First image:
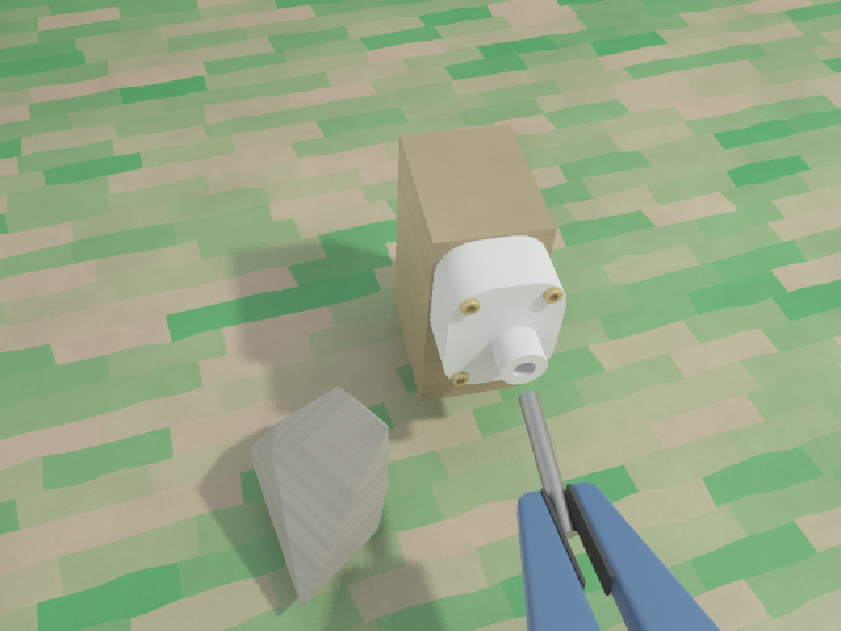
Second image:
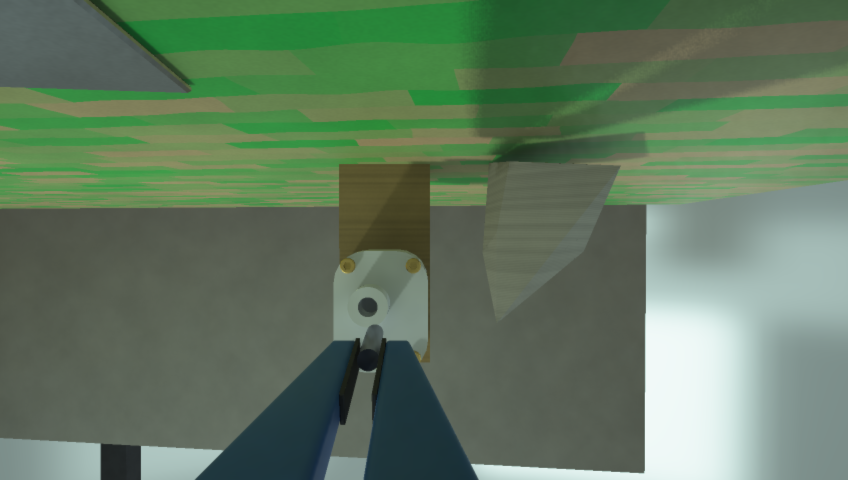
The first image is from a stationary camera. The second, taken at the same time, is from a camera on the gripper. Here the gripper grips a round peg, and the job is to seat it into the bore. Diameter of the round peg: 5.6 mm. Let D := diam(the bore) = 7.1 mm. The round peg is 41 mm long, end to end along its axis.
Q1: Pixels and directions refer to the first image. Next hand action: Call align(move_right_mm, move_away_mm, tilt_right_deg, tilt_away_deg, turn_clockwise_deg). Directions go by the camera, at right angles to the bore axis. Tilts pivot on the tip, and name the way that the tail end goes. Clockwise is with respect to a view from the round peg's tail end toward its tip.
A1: align(1.5, 7.3, 4, -1, 0)
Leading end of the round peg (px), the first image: [528, 396]
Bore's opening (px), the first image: [524, 369]
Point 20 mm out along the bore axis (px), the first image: [544, 426]
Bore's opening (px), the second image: [367, 307]
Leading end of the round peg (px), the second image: [374, 332]
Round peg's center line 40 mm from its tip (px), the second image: [368, 359]
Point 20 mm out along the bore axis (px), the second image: [360, 316]
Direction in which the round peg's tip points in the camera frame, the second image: [-0.06, 0.02, 1.00]
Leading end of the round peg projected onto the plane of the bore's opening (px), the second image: [378, 325]
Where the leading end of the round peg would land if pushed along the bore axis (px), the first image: [514, 358]
